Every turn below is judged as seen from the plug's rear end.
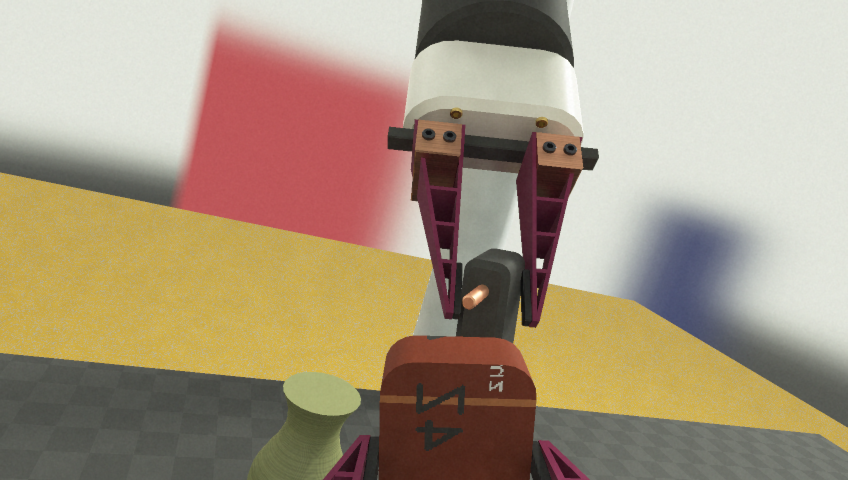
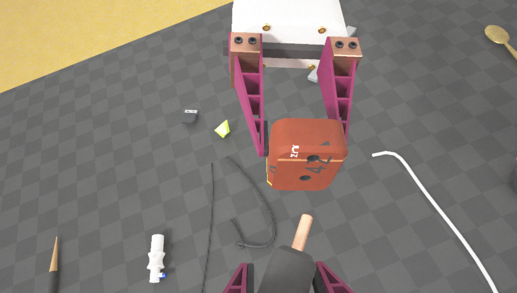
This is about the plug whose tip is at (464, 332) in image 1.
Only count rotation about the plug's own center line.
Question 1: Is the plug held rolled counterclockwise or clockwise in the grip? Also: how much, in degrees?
0 degrees
